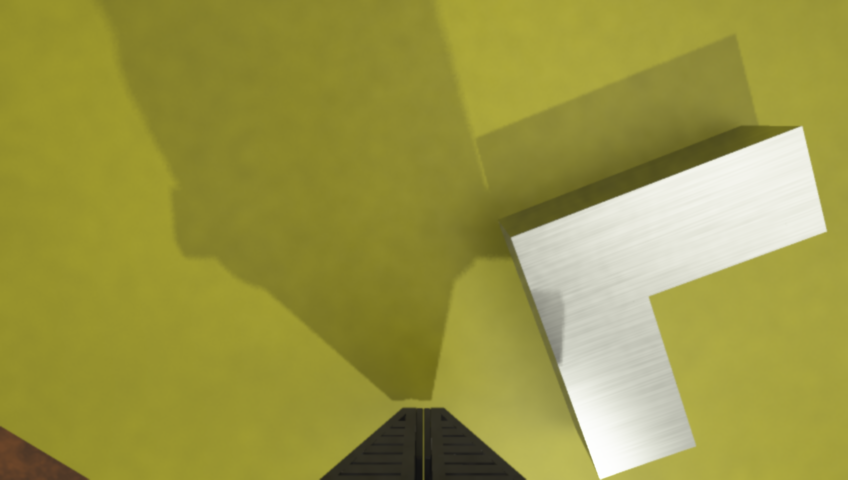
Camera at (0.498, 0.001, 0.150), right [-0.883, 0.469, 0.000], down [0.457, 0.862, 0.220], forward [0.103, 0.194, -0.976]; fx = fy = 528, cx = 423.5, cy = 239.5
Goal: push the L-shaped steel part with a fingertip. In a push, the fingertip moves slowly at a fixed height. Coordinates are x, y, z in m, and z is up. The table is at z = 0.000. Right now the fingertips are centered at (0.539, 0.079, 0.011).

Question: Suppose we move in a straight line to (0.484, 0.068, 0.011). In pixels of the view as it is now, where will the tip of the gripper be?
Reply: (579, 313)

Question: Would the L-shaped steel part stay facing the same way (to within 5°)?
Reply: Yes.
